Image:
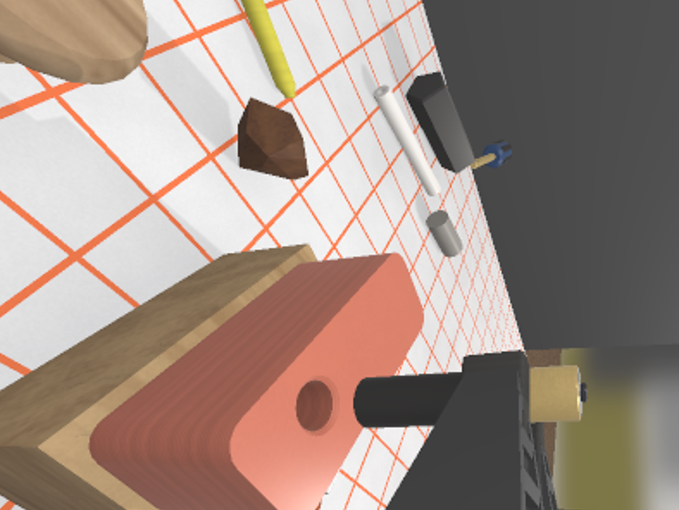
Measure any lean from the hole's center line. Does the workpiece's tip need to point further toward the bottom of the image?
No
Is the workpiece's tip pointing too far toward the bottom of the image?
Yes
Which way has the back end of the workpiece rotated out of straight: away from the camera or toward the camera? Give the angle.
Away from the camera, 3°
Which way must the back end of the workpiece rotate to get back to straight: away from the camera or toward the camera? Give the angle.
Toward the camera, 3°
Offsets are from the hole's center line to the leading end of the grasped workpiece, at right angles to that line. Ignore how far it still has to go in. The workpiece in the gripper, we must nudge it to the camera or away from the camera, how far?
Away from the camera, 1 mm.
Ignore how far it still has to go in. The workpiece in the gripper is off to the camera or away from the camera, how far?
To the camera, 1 mm.
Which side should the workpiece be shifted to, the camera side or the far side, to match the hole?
The far side, 1 mm.
